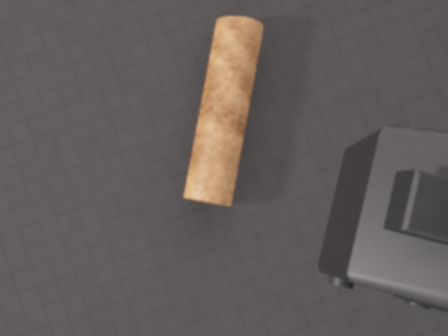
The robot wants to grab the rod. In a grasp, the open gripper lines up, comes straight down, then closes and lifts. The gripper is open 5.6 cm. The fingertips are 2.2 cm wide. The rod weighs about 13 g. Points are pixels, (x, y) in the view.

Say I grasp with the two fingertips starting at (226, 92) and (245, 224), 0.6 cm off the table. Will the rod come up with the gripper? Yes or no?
No
